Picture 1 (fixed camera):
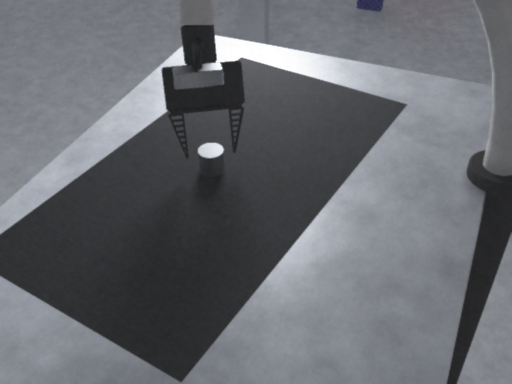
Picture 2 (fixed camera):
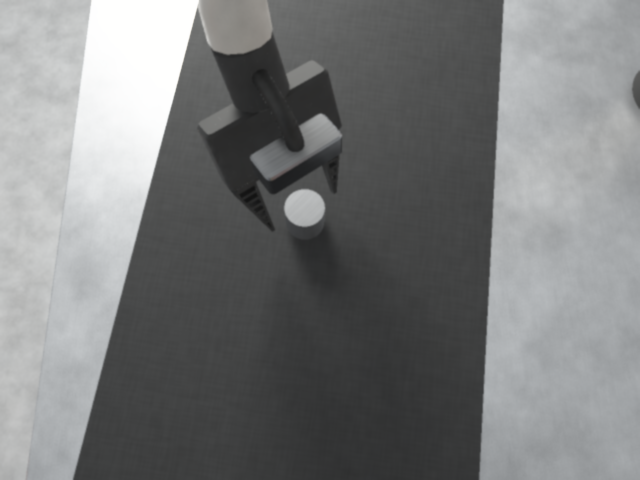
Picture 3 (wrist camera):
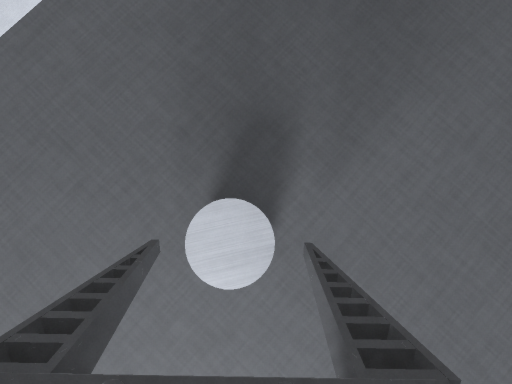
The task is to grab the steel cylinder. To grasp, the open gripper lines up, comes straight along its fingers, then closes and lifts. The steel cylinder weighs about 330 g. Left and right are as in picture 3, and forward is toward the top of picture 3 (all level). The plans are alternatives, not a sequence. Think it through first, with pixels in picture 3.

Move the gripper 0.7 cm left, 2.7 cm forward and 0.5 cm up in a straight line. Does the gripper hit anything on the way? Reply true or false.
Path of the gripper's tip: (231, 247) to (215, 189)
Height above the table: 2.4 cm to 2.9 cm
Nothing is in the way.
Answer: false

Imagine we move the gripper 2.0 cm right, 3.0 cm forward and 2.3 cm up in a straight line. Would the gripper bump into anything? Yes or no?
Path of the gripper's tip: (231, 247) to (278, 175)
Height above the table: 2.4 cm to 4.7 cm
Nothing is in the way.
Answer: No

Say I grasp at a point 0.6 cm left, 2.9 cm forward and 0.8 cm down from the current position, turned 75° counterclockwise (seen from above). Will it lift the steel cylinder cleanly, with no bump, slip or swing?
Open fingertips: (201, 253) and (240, 127)
Their height above the table: 1.6 cm
Way in: a finger hits the steel cylinder at (220, 267).
Answer: No.
